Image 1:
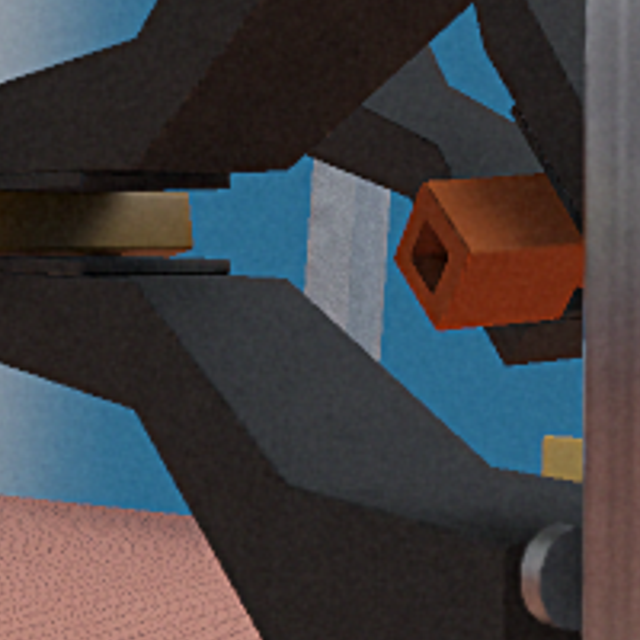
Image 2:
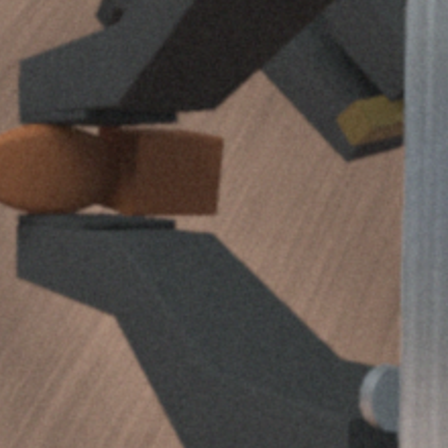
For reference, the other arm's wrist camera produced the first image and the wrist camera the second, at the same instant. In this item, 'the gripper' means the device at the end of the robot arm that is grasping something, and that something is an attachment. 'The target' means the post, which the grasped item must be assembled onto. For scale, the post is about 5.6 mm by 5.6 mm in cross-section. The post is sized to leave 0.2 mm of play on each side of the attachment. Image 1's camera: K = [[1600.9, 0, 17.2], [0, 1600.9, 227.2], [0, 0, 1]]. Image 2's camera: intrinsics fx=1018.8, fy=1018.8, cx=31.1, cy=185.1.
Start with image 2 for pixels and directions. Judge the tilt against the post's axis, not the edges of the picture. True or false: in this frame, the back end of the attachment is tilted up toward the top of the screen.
True

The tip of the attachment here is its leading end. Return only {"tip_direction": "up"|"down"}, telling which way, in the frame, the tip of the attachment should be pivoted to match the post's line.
{"tip_direction": "up"}

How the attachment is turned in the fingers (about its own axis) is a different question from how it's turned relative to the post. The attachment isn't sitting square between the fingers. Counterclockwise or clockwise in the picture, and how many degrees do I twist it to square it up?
Counterclockwise, 7°

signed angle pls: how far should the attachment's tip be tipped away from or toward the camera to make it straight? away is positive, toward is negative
+2°

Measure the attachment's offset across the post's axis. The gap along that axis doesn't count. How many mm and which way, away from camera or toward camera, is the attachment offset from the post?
2.6 mm away from the camera.

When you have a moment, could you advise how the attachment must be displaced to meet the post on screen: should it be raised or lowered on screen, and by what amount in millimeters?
Raised, 2.0 mm

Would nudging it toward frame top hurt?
No
